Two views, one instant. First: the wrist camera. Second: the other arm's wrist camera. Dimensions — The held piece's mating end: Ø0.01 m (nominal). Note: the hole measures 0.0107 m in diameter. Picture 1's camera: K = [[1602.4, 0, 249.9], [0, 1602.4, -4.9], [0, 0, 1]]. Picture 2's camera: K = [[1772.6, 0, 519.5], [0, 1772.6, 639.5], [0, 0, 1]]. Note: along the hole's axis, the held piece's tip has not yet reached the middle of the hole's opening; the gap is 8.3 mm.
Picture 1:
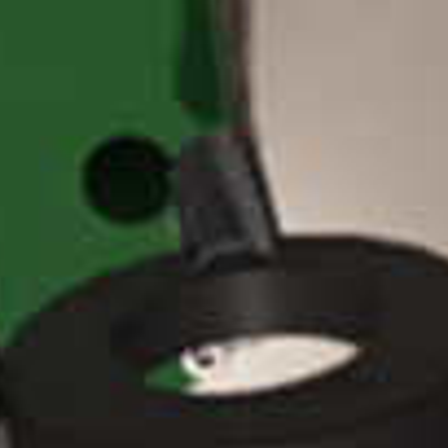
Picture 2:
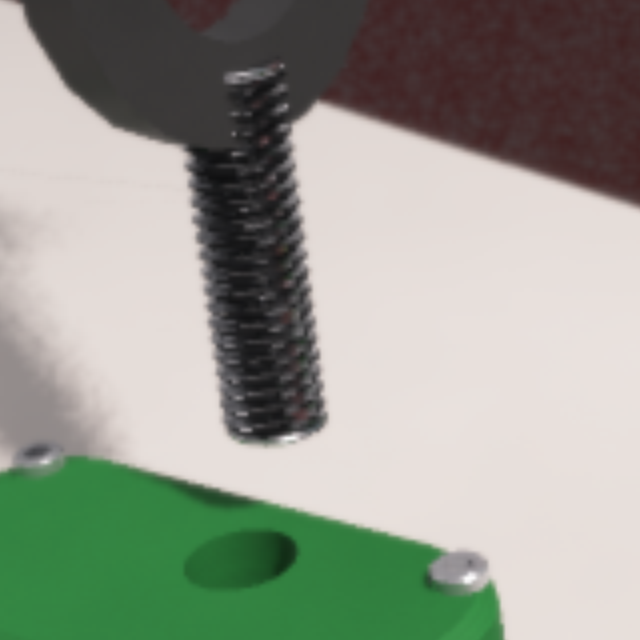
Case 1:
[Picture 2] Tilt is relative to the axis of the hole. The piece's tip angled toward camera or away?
toward

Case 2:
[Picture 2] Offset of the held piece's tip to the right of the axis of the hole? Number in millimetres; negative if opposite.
5.8

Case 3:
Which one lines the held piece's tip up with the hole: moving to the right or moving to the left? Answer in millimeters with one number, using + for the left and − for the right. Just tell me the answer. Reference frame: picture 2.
5.8

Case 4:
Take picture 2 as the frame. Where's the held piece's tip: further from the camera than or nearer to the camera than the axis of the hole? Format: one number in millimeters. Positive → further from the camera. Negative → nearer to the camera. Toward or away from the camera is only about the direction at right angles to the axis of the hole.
8.8

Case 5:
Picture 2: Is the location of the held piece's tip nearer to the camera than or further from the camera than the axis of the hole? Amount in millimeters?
8.8 mm further

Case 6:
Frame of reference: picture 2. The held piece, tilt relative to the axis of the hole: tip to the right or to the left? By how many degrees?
3° left
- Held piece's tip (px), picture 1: [217, 172]
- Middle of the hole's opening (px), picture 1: [129, 180]
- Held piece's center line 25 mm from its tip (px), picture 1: [232, 259]
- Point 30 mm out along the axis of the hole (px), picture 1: [105, 283]
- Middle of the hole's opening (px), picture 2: [240, 559]
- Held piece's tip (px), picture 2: [276, 426]
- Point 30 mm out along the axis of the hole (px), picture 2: [171, 253]
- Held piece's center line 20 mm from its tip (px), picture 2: [248, 220]
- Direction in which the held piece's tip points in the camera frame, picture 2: [0.06, 0.86, 0.51]
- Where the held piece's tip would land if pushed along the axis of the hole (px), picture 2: [292, 502]
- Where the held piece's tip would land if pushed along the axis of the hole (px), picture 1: [218, 148]

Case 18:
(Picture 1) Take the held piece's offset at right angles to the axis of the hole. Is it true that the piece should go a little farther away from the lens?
Yes

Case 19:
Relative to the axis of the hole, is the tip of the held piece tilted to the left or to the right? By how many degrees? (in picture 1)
4° left

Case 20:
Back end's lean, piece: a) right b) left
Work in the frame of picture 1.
a
